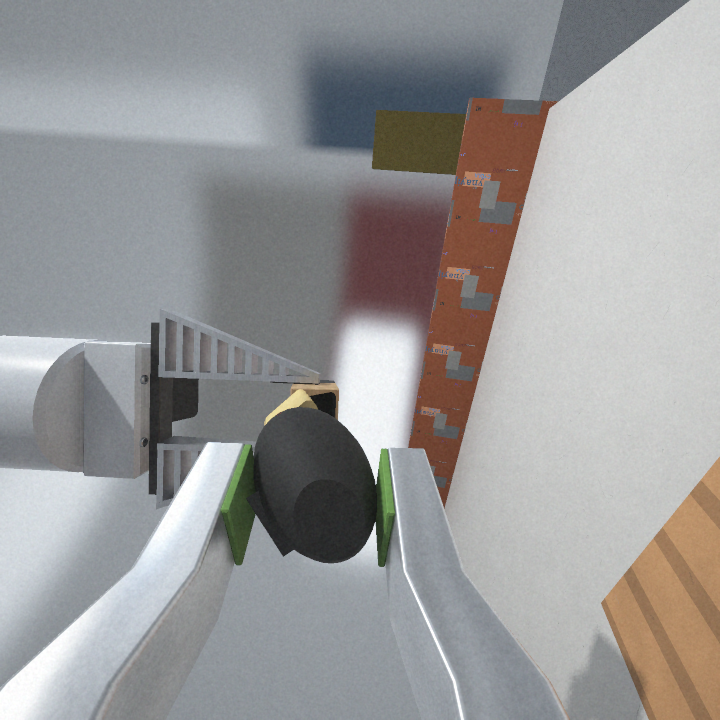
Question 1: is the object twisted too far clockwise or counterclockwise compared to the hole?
counterclockwise
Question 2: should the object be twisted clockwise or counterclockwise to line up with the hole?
clockwise
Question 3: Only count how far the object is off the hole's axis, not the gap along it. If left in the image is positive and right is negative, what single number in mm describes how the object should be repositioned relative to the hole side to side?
-6.4 mm
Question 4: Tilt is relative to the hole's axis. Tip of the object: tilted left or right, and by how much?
Left by 7°
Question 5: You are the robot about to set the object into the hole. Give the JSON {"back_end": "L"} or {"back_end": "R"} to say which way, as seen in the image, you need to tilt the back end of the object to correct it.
{"back_end": "L"}
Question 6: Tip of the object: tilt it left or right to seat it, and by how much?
Right by 7°
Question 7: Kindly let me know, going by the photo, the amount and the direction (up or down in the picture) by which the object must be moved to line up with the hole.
Down, 3.3 mm
